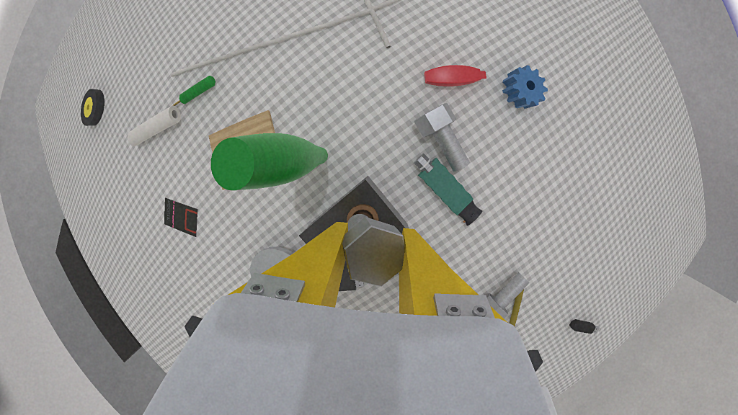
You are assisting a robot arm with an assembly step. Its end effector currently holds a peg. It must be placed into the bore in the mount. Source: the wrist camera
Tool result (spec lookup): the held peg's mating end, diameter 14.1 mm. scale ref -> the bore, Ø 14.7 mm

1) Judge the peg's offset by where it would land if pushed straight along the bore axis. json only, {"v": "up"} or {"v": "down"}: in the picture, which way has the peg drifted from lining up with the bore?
{"v": "up"}

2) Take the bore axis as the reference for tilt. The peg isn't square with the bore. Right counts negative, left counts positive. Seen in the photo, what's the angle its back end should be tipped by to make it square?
14°
